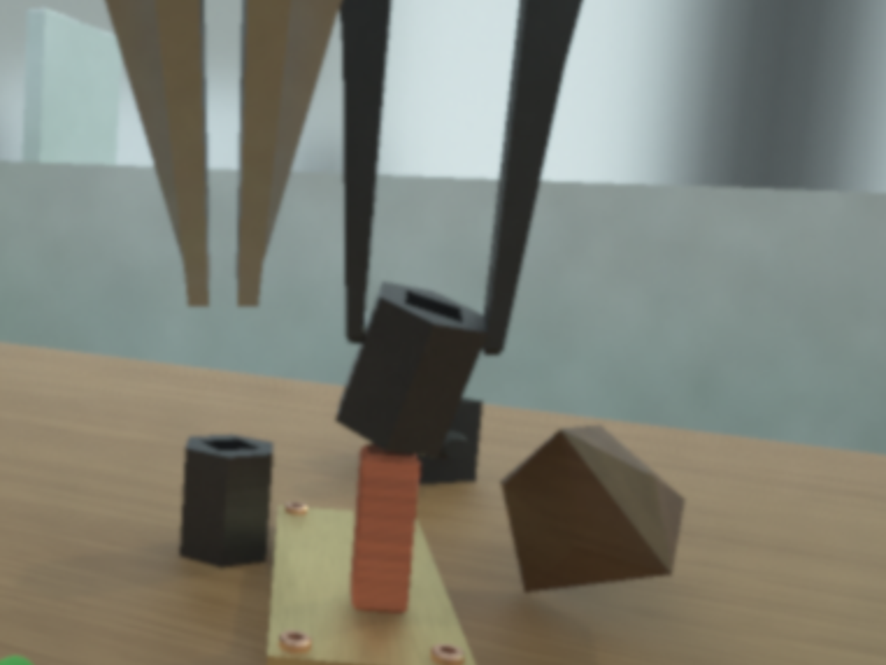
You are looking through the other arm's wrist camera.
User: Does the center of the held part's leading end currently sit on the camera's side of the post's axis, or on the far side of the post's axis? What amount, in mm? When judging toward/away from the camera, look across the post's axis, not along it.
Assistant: Unclear from this view: probably between 1 mm to the camera's side and 10 mm to the far side. I'd look again from closer, or from another side.
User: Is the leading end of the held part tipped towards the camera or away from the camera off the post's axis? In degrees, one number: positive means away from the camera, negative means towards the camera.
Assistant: 11
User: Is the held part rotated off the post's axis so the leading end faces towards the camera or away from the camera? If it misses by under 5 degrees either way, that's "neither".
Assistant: away
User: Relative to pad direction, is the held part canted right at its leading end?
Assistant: no
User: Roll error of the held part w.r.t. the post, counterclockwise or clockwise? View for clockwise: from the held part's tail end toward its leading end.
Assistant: clockwise
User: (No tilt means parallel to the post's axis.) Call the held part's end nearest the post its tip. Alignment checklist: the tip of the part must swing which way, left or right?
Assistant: right
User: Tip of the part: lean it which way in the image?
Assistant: Right
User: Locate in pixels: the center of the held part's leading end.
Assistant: [387, 427]
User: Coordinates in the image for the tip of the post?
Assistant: [389, 450]
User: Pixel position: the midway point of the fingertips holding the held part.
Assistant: [422, 344]
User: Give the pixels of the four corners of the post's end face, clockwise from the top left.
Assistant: [364, 443], [410, 447], [415, 457], [368, 454]
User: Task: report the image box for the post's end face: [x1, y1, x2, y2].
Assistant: [364, 443, 415, 457]
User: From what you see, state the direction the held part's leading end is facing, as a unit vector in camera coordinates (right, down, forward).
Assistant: [-0.28, 0.90, 0.33]
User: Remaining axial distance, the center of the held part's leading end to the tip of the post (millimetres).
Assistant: 4 mm
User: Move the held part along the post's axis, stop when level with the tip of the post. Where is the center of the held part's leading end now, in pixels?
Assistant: [385, 446]
